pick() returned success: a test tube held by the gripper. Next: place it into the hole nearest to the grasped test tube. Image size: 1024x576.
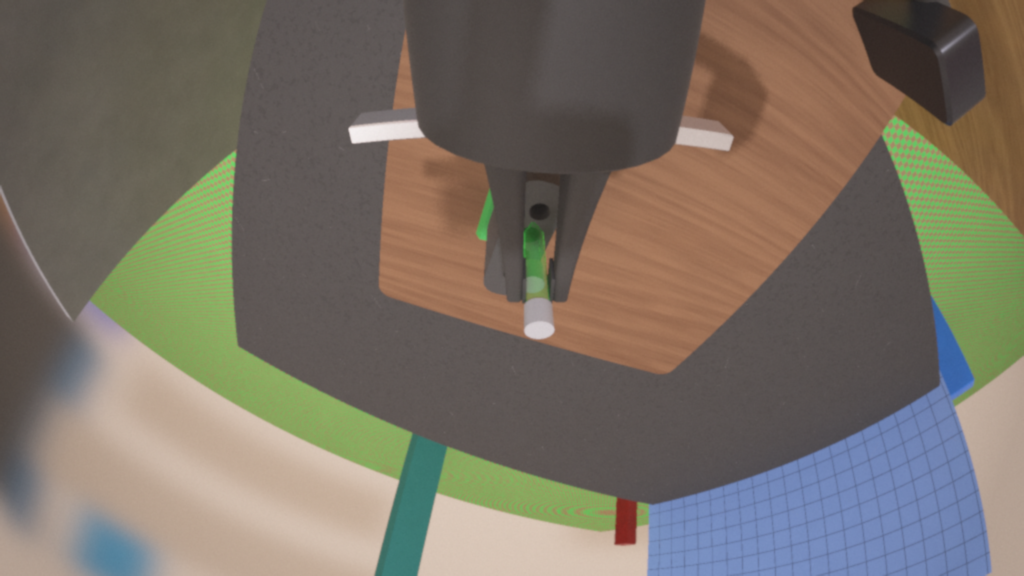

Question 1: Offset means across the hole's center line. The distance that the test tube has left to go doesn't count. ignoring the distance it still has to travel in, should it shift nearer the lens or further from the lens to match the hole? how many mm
nearer the lens, 2.0 mm
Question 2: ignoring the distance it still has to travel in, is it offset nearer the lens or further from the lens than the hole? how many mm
further from the lens, 2.0 mm
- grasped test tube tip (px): (533, 223)
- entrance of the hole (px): (539, 212)
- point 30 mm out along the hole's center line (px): (543, 252)
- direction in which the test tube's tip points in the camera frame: [0.00, -0.75, 0.66]
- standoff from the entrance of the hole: 6.6 mm
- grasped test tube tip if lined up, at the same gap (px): (540, 220)
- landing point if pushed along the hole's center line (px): (532, 215)
